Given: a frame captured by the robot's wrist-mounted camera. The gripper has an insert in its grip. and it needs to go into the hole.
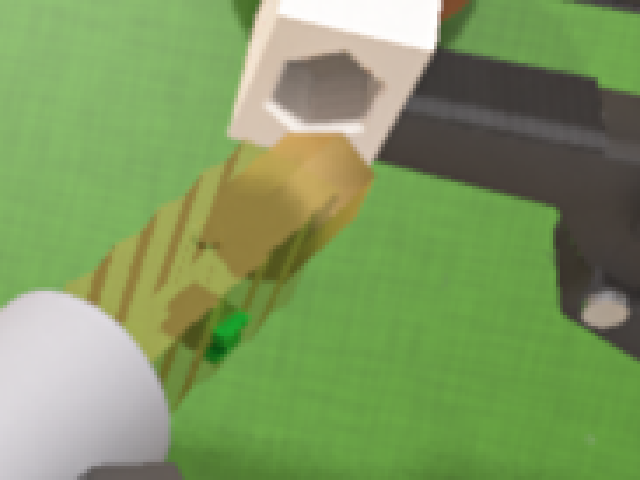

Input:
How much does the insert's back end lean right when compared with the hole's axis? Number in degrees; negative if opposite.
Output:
-25
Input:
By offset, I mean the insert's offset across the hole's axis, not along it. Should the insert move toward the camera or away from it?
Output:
toward
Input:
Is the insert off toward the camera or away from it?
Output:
away
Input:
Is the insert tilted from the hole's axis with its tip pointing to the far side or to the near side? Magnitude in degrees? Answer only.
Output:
far side, 6°
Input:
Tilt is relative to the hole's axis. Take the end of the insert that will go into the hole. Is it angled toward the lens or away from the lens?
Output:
Away from the lens
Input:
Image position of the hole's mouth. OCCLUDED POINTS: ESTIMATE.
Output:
(323, 96)
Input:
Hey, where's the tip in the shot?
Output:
(325, 171)
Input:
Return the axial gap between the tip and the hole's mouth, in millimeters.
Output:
10.2 mm
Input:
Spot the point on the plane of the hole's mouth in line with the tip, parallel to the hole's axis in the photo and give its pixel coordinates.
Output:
(337, 105)
